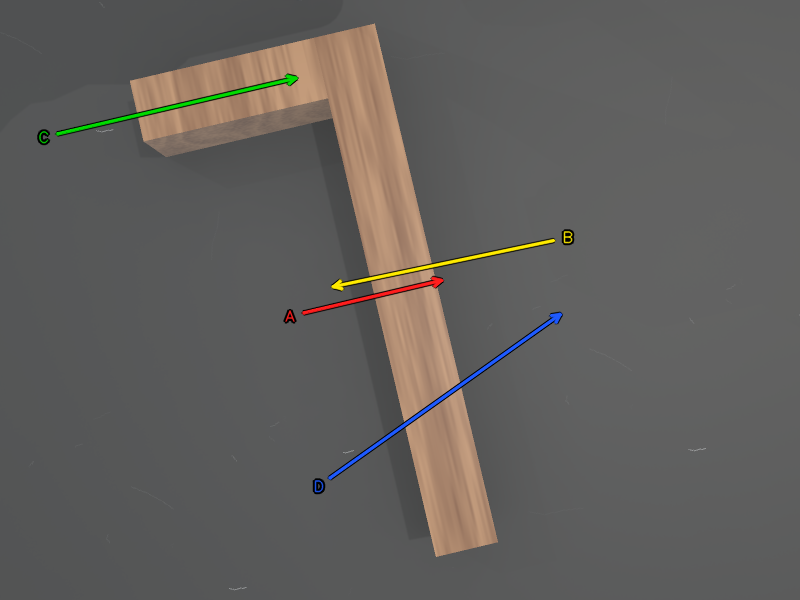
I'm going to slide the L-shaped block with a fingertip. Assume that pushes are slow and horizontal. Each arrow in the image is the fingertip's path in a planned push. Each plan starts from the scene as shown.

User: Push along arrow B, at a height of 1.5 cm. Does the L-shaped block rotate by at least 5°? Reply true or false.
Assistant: true

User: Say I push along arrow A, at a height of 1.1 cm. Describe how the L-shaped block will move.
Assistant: It slides, and turns counterclockwise by about 15° (seen from above).

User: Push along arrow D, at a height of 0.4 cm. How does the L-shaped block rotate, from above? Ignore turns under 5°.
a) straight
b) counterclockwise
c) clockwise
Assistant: b
